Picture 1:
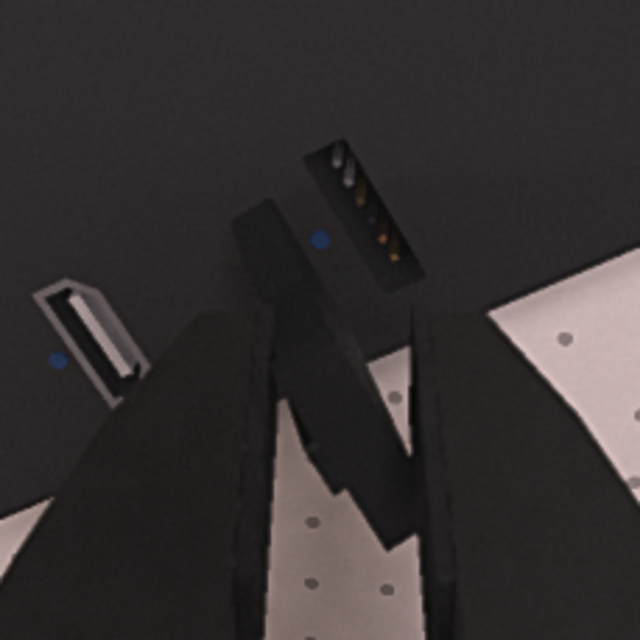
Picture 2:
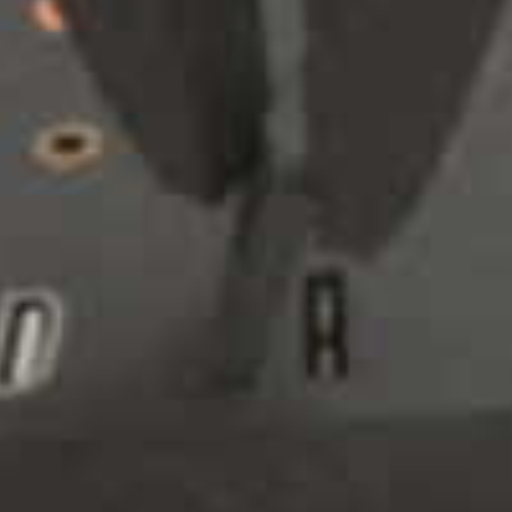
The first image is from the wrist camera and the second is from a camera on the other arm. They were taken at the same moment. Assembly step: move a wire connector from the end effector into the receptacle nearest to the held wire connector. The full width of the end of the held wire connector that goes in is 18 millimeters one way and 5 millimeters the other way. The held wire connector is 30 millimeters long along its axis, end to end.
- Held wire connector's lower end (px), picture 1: [290, 273]
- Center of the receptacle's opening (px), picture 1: [365, 218]
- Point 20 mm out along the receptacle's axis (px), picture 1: [353, 333]
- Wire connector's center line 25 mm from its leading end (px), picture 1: [346, 412]
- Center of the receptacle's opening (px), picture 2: [324, 322]
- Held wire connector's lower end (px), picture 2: [237, 327]
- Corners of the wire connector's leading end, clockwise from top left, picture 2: [221, 267], [263, 275], [254, 393], [208, 385]
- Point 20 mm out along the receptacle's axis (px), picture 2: [314, 184]
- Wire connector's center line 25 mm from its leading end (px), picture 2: [290, 166]
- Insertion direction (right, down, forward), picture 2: [0.01, 0.81, 0.59]
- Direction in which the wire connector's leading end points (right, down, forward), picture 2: [-0.30, 0.74, 0.61]
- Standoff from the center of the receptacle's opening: 1 mm
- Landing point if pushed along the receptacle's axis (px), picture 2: [238, 336]
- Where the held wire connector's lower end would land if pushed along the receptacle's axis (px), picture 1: [291, 266]
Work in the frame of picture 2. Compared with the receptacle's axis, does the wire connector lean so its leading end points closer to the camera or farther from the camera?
Farther
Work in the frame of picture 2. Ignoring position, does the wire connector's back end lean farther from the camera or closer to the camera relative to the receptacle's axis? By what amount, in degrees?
Closer, 6°
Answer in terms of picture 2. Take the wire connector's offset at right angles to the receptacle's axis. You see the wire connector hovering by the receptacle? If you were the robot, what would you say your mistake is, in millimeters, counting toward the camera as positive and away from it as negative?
+1 mm
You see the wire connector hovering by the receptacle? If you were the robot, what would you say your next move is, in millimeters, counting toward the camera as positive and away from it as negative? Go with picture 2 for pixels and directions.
-1 mm
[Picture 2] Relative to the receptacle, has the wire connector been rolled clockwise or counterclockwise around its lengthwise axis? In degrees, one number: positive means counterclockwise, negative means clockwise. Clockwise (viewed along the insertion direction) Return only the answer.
-2
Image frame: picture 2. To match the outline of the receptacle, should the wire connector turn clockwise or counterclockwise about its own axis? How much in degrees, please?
Counterclockwise, 2°
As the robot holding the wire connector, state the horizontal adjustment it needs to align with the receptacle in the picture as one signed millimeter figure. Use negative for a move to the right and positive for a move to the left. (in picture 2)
-10 mm
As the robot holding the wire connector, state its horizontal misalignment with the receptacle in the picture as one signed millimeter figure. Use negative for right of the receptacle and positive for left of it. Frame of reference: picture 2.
+10 mm
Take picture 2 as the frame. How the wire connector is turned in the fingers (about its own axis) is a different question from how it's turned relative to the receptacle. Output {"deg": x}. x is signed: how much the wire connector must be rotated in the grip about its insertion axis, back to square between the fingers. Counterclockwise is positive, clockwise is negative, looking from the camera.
{"deg": -28}
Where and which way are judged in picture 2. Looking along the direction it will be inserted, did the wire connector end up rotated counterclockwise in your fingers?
Yes
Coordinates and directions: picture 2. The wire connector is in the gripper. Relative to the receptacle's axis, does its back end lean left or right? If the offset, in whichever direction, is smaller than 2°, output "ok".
Right
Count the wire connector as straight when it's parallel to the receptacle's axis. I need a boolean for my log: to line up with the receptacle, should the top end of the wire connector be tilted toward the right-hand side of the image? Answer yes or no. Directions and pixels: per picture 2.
no
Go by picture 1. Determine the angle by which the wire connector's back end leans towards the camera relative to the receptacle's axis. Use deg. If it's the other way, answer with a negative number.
7
